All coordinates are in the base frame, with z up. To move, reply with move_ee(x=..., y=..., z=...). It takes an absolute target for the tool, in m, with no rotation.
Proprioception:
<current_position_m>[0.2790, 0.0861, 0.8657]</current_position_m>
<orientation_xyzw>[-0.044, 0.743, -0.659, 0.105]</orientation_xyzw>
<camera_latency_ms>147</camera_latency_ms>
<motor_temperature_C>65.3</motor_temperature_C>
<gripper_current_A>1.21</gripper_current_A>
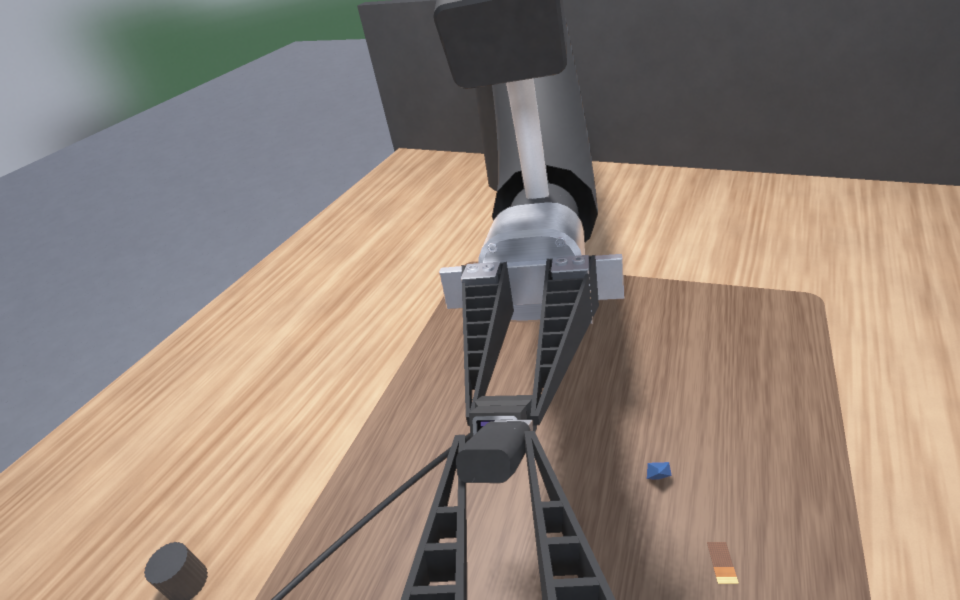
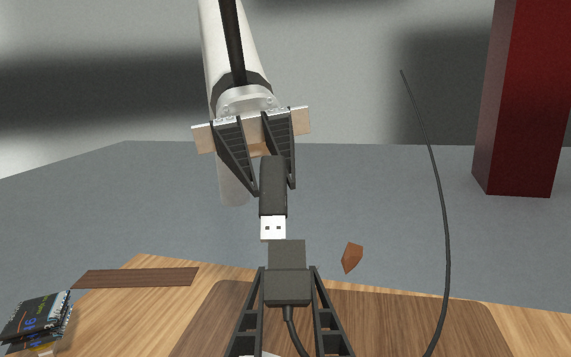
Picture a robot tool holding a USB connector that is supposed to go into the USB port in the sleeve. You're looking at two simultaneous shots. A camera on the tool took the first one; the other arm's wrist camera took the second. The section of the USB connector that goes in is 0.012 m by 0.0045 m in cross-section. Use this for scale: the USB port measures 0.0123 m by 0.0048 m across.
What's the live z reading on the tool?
0.8657
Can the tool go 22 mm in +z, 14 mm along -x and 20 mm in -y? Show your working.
Now at [0.2790, 0.0861, 0.8657]
Move by [-0.0140, -0.0200, 0.0220]
x: 0.2790 - 0.0140 = 0.2650
y: 0.0861 - 0.0200 = 0.0661
z: 0.8657 + 0.0220 = 0.8877
Answer: move_ee(x=0.2650, y=0.0661, z=0.8877)
